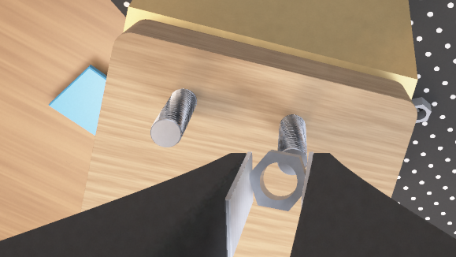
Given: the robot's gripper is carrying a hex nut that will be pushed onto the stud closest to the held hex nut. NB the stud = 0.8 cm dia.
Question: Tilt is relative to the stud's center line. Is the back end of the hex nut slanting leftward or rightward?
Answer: It slants leftward.
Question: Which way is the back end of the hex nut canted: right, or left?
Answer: It's canted left.
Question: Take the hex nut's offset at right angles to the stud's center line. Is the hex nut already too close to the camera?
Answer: No
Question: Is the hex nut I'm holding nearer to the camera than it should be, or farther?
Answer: It's farther than it should be.
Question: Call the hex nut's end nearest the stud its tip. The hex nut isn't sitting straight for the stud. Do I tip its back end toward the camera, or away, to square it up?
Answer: Away
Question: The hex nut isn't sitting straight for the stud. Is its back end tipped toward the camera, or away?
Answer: Toward
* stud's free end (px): (292, 162)
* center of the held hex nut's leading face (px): (281, 177)
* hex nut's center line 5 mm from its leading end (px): (279, 180)
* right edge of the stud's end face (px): (307, 162)
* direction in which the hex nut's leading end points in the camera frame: [0.00, 0.08, 1.00]
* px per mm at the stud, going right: 3.9
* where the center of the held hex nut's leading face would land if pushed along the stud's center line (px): (281, 167)
